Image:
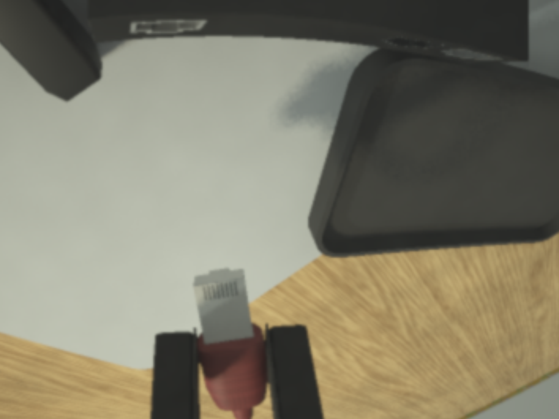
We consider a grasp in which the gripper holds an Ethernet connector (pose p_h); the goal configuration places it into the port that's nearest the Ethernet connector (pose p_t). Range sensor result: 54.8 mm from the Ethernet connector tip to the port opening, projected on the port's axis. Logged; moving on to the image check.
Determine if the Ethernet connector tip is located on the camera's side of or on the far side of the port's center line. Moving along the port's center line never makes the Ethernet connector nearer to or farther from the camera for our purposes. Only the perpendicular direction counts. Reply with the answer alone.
far side

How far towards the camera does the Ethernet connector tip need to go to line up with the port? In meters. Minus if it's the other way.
0.005

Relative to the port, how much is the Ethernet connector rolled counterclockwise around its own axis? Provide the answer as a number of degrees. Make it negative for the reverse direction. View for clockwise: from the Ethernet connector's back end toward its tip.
12

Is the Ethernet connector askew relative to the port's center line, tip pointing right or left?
left
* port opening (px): (167, 25)
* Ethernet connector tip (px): (218, 276)
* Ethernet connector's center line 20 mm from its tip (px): (232, 353)
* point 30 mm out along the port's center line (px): (172, 172)
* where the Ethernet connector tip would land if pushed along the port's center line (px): (210, 28)
